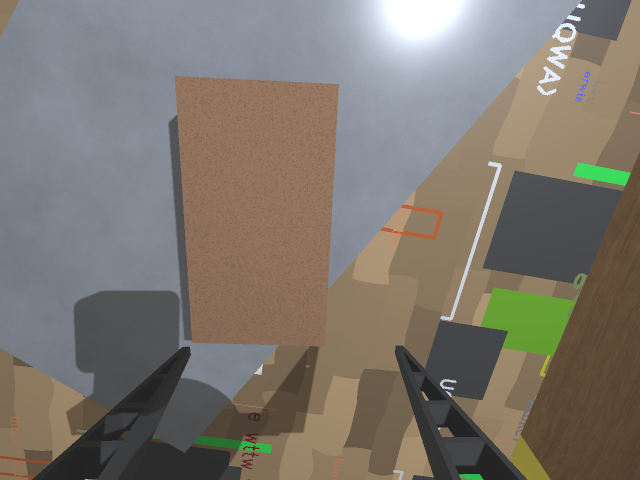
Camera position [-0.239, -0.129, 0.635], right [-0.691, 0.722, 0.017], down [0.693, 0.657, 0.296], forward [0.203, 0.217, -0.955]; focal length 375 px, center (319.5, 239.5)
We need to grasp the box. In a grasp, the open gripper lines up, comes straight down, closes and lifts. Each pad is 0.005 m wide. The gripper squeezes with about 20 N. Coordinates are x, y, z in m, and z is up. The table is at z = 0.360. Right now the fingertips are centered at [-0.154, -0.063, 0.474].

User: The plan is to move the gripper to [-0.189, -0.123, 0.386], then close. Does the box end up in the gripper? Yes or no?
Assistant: Yes

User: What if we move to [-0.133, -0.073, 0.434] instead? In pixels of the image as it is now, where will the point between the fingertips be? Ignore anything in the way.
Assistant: [259, 324]

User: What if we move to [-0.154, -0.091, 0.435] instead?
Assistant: [260, 281]

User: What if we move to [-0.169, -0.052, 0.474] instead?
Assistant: [329, 344]

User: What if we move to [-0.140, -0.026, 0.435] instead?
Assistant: [325, 364]
